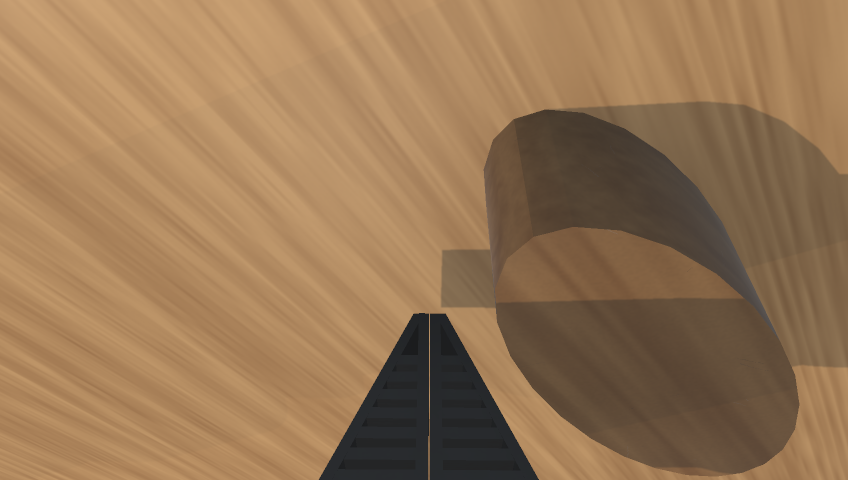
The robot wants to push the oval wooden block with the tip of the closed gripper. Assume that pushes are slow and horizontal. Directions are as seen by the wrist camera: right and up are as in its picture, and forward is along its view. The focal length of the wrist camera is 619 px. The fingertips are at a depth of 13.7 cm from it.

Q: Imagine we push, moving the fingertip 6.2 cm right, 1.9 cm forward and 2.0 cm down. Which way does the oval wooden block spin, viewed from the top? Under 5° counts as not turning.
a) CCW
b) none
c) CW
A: a

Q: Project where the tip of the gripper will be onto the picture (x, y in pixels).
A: [676, 404]

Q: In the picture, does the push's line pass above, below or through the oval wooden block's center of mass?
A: Below it

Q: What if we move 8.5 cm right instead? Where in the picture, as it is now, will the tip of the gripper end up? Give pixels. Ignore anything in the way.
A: [814, 335]
